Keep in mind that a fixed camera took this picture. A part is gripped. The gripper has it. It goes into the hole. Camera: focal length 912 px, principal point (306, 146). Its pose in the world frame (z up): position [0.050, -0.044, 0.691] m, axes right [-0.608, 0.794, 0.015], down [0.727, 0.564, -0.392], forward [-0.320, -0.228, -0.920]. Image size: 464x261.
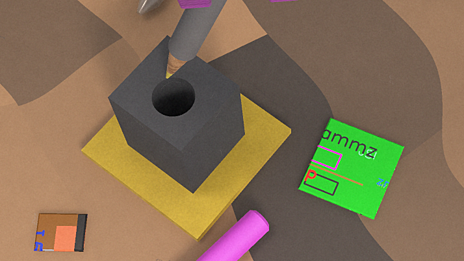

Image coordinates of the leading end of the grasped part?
(167, 77)
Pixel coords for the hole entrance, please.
(173, 96)
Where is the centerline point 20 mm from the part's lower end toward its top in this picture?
(181, 50)
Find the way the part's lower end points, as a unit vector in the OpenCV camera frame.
[-0.38, 0.40, 0.83]
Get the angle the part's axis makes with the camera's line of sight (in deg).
32
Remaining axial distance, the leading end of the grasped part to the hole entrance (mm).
1.4 mm
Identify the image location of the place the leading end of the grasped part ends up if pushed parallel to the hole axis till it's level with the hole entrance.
(167, 79)
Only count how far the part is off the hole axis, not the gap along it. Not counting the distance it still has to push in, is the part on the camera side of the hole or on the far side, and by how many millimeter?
On the far side, 7.7 mm.
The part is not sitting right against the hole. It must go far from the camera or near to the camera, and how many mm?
Near to the camera, by 7.7 mm.
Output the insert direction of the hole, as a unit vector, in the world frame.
[0.00, 0.00, -1.00]
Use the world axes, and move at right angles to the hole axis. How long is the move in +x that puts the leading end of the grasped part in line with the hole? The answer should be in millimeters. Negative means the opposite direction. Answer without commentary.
4.2
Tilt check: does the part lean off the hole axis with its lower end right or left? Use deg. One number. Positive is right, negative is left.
-21
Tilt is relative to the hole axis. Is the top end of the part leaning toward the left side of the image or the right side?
Right side
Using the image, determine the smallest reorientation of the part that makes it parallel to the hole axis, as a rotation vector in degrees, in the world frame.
[15, 15, 0]
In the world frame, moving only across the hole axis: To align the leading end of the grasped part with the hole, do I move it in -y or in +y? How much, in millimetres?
6.4 mm +y
